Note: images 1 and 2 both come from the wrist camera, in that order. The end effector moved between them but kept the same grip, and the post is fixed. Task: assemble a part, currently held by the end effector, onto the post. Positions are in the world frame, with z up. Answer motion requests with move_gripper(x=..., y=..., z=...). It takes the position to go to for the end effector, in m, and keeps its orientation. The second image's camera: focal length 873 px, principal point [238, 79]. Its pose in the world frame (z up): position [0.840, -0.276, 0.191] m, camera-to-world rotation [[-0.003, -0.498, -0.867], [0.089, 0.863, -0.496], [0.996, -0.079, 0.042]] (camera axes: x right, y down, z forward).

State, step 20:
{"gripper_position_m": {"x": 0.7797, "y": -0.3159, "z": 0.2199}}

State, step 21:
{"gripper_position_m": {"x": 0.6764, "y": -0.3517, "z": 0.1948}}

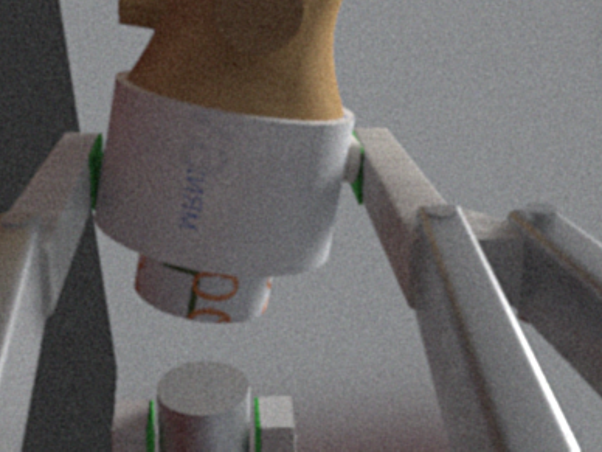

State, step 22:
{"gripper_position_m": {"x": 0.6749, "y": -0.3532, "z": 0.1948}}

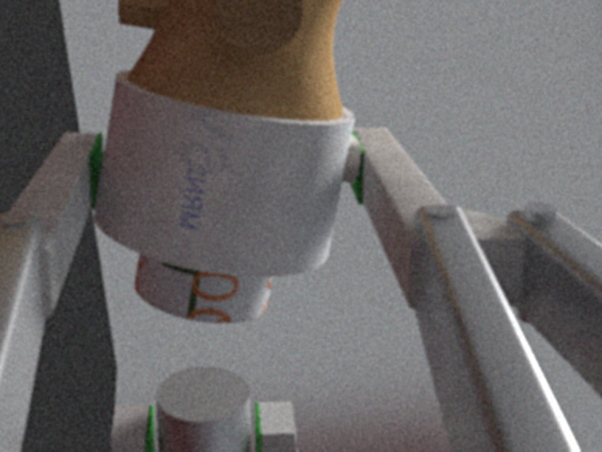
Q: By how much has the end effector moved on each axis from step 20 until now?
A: {"x": -0.1048, "y": -0.0373, "z": -0.0251}

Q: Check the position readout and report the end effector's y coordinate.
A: -0.3532 m
